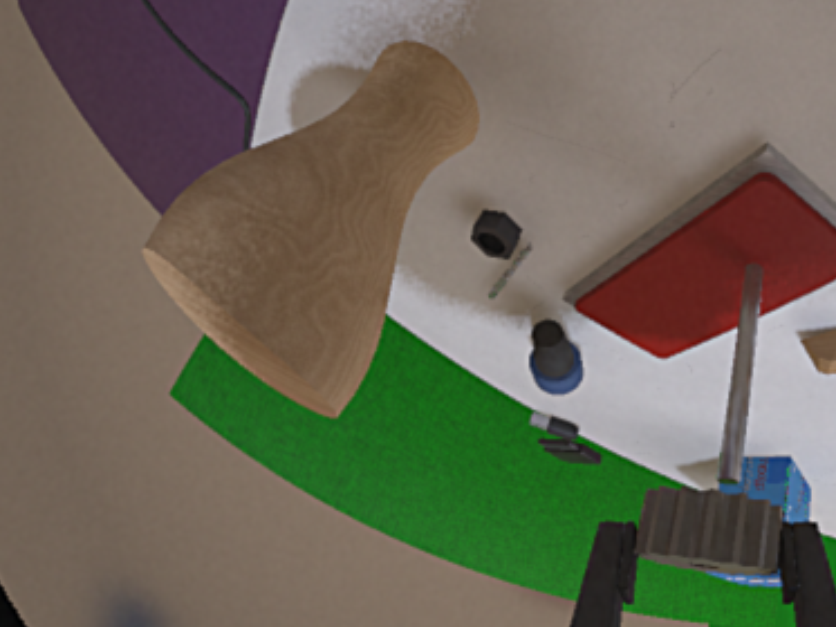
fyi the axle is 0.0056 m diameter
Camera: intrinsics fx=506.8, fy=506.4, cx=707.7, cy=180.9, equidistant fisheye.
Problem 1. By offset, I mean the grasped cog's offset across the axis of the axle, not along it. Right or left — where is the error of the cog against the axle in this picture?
Left
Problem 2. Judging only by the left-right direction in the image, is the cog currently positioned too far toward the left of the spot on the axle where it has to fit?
Yes
